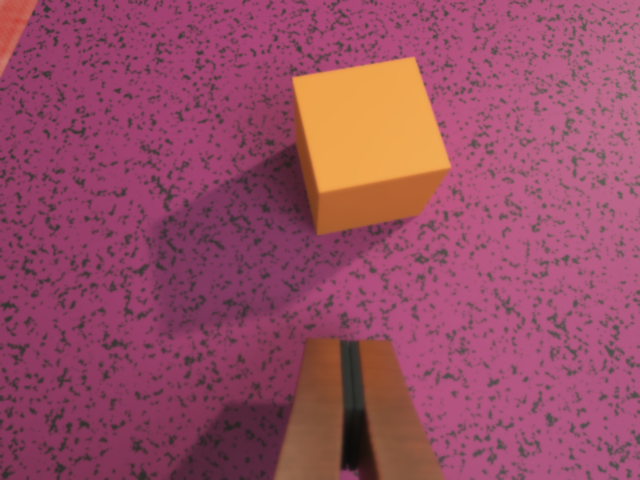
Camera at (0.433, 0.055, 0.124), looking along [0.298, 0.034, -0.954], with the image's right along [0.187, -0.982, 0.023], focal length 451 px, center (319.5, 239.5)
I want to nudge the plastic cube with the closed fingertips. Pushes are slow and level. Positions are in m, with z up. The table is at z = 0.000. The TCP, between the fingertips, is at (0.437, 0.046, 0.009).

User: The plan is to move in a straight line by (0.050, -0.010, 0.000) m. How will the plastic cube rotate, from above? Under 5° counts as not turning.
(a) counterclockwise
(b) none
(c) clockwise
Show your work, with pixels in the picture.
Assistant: The push goes from (346, 370) to (411, 191).
In the picture, it goes mostly up.
The center of mass is at (362, 152). Projected to the push's height, it's at (359, 164).
The push's line passes right of the center of mass.
Pushing up, right of the center of mass, turns it counterclockwise.
Answer: a

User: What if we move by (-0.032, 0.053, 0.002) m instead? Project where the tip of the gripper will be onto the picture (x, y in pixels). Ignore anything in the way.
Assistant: (88, 468)
